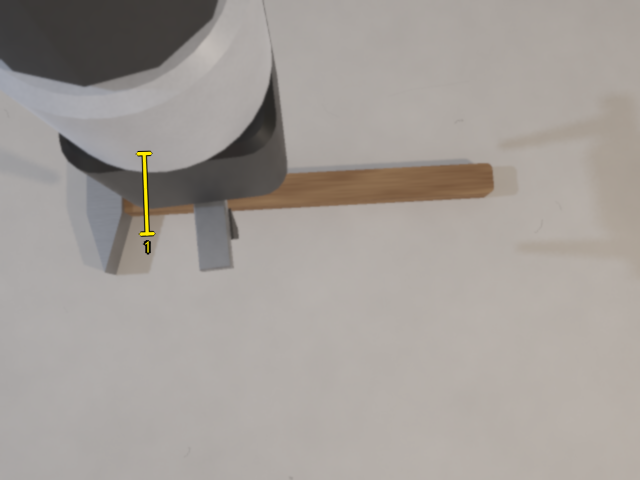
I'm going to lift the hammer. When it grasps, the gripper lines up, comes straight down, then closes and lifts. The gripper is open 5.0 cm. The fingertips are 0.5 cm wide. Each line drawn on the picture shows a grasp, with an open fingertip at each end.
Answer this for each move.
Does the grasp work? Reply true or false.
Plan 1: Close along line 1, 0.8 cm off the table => true
